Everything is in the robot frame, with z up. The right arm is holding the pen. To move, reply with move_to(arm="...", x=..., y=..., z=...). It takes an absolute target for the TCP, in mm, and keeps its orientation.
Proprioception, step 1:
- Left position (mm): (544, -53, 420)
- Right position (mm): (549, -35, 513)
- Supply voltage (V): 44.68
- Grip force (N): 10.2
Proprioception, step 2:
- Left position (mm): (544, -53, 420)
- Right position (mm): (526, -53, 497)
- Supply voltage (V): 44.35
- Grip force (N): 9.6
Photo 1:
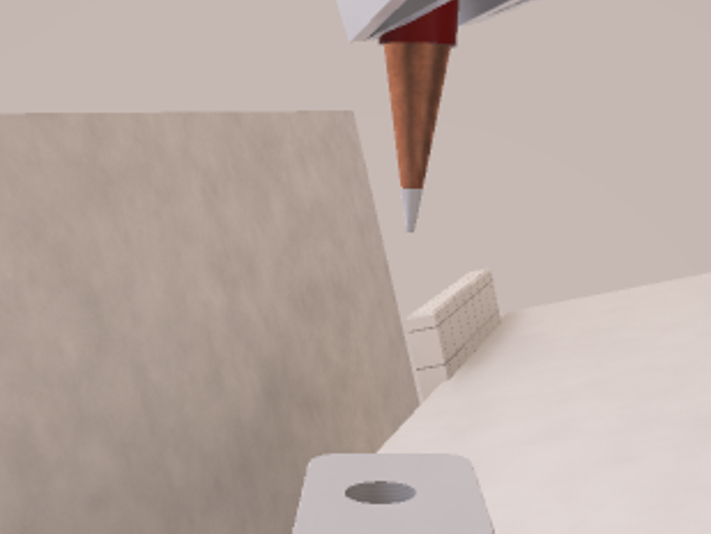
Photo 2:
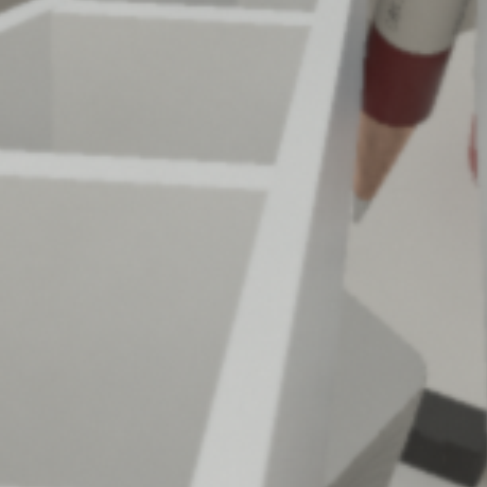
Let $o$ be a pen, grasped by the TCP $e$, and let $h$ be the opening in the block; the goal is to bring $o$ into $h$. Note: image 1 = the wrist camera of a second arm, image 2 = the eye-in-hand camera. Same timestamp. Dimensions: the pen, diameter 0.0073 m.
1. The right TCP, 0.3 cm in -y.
move_to(arm="right", x=526, y=-56, z=497)

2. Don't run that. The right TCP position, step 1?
(549, -35, 513)

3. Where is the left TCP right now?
(544, -53, 420)
